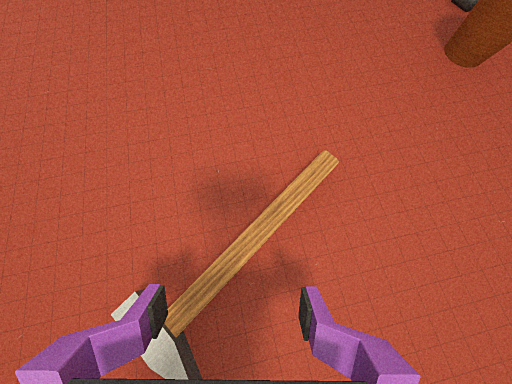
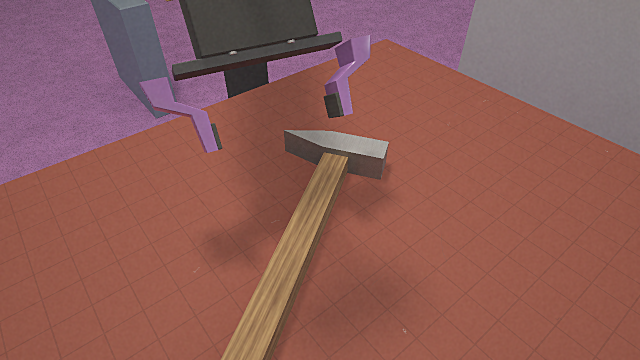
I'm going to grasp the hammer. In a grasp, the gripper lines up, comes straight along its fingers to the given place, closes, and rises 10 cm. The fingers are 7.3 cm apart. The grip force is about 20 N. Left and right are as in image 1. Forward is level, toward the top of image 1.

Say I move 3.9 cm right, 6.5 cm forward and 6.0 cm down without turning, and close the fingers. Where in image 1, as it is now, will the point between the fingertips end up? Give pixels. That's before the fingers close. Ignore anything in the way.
(283, 209)

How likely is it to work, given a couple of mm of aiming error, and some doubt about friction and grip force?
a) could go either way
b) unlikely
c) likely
b

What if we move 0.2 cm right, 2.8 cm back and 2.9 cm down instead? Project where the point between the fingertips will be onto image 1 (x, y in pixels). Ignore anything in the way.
(239, 341)

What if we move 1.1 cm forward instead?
(234, 278)

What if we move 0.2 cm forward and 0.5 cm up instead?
(232, 298)

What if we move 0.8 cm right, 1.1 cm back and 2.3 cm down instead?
(248, 311)

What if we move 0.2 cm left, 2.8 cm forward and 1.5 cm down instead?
(233, 248)
